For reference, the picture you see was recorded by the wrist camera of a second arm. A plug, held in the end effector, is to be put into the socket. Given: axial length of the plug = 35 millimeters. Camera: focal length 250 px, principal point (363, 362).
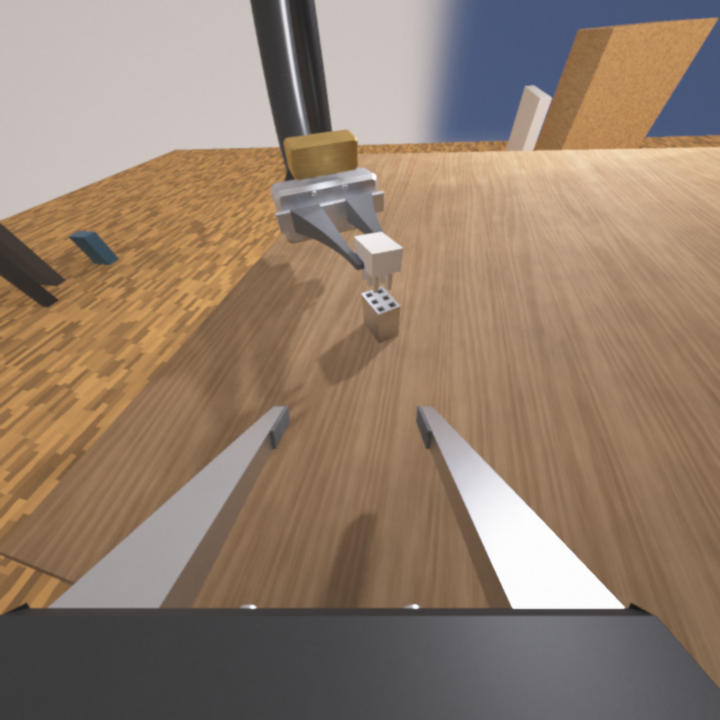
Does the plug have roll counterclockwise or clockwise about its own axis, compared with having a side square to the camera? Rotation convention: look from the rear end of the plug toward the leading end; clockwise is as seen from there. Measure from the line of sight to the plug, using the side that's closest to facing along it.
Counterclockwise

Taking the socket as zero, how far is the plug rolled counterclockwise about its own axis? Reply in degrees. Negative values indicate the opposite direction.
-3

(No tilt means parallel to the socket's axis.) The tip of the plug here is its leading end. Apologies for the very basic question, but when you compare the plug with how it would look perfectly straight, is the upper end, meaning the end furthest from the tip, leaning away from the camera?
Yes

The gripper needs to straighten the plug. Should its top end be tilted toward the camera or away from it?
toward

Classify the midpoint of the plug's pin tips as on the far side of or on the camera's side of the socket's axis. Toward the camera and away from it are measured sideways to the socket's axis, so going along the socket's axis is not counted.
Camera's side

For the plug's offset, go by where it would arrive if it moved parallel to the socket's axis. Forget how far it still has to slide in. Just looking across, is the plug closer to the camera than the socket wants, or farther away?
closer

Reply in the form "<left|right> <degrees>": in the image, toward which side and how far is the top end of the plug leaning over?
right 3

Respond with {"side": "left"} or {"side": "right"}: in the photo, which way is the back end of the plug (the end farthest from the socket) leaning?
{"side": "right"}
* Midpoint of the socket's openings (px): (380, 299)
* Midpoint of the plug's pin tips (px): (376, 284)
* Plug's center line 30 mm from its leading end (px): (377, 249)
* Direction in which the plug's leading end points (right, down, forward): [0.01, 0.70, 0.72]
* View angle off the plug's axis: 62°
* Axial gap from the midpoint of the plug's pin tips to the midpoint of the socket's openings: 2.1 cm
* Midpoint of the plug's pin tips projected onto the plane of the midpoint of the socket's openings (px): (376, 303)
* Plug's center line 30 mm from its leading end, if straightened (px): (375, 250)
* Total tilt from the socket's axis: 7°
